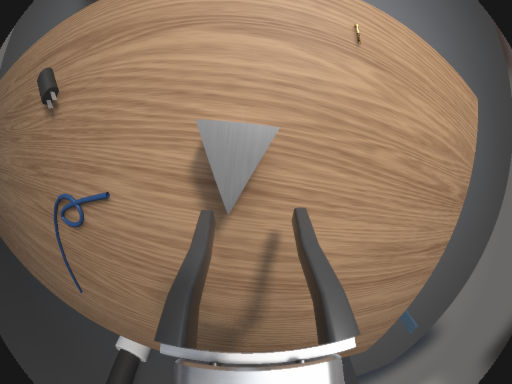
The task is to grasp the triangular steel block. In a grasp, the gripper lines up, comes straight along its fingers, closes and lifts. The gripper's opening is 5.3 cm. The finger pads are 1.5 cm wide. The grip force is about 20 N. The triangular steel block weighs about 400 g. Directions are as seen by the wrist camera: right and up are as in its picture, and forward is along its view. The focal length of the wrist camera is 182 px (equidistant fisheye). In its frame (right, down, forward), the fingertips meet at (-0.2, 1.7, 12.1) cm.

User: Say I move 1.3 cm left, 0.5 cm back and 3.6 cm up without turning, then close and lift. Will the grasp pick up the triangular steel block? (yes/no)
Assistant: yes

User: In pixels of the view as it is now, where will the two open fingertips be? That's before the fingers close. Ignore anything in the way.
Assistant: (194, 164) and (274, 161)

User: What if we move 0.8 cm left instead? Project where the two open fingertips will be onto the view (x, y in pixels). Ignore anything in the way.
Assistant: (203, 217) and (280, 215)

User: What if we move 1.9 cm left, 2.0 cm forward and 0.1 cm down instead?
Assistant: (197, 214) and (263, 213)

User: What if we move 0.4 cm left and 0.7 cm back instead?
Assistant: (205, 218) and (288, 217)
